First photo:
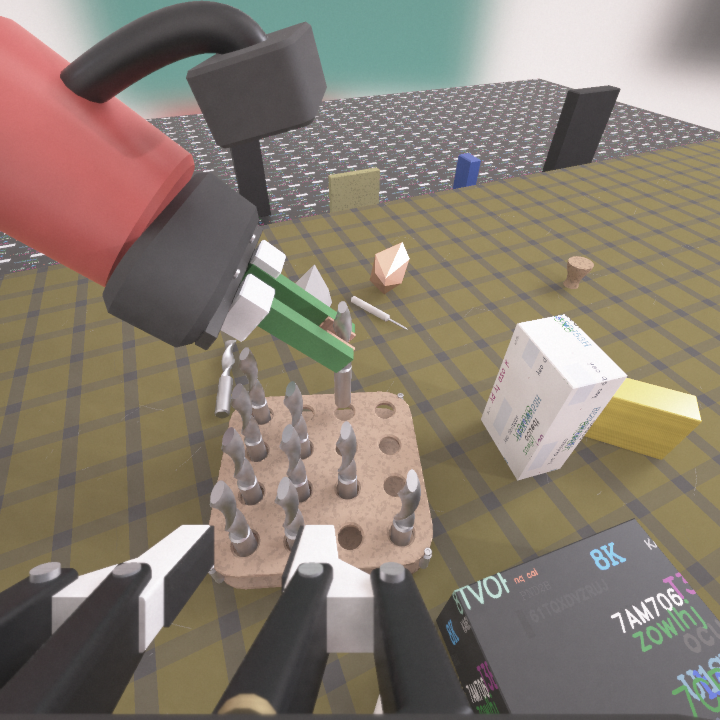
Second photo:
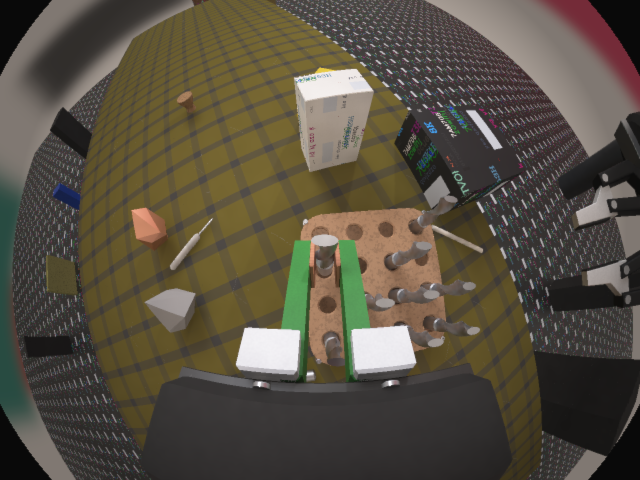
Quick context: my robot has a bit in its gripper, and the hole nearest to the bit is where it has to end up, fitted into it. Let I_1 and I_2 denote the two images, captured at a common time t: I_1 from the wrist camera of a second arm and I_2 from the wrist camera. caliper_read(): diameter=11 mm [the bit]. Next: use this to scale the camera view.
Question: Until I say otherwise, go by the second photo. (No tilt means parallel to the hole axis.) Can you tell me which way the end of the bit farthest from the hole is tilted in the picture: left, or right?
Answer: Left
